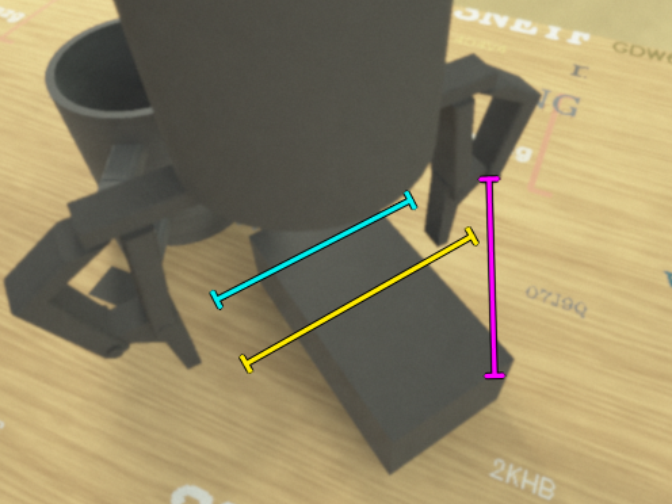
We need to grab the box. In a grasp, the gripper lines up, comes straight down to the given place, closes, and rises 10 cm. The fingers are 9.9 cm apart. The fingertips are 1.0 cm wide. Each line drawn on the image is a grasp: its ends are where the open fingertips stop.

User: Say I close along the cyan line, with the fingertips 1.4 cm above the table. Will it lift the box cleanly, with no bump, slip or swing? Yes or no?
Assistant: Yes
